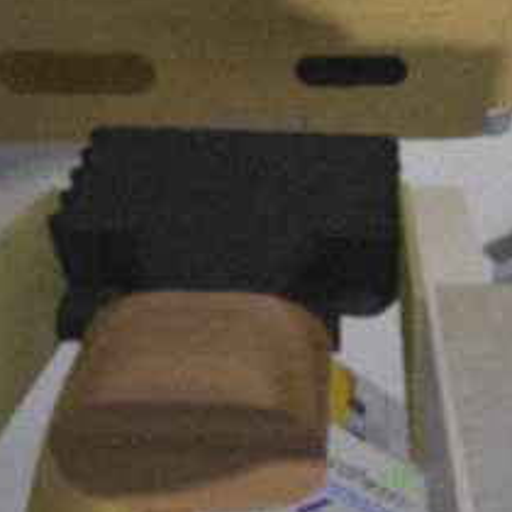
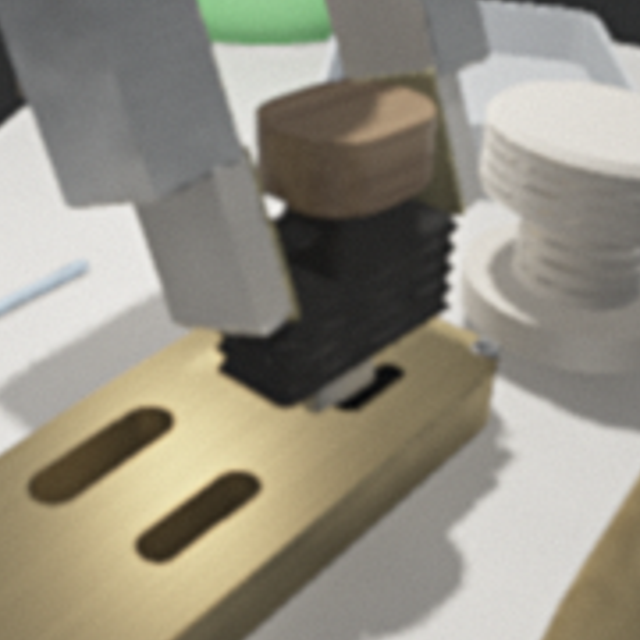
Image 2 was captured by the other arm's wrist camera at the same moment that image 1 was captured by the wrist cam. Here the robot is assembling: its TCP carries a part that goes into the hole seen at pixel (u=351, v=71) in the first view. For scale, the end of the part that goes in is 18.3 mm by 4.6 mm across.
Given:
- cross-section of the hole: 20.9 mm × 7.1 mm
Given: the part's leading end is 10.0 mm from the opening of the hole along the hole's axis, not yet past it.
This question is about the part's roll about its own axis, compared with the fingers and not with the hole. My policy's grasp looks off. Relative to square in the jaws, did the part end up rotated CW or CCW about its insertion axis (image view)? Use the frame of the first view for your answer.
CW

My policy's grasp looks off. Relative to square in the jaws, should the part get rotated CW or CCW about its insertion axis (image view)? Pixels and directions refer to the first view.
CCW

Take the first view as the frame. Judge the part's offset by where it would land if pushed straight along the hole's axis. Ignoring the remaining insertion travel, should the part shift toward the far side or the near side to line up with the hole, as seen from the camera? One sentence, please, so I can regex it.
It should shift toward the near side.

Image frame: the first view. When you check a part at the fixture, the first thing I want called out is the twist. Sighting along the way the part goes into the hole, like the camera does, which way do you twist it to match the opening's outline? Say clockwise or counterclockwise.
counterclockwise

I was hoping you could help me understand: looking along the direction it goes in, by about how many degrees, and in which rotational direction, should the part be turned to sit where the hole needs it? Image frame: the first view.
3.1° counterclockwise

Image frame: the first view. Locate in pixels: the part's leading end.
(259, 123)

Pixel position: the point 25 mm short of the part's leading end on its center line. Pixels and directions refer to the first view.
(238, 231)

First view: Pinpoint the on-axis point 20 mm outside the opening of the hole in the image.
(349, 141)

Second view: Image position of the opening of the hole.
(369, 387)

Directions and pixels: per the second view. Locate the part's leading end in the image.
(337, 391)

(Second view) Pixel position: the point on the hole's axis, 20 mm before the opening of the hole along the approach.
(373, 306)

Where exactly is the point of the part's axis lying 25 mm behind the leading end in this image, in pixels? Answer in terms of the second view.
(341, 279)

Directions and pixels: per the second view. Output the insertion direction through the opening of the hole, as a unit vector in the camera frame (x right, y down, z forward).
[0.01, 0.67, 0.74]

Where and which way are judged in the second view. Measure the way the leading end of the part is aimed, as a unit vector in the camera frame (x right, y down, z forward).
[0.01, 0.67, 0.74]

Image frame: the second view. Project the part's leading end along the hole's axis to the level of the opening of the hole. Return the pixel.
(336, 431)

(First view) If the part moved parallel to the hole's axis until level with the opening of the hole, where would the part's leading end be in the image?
(266, 89)
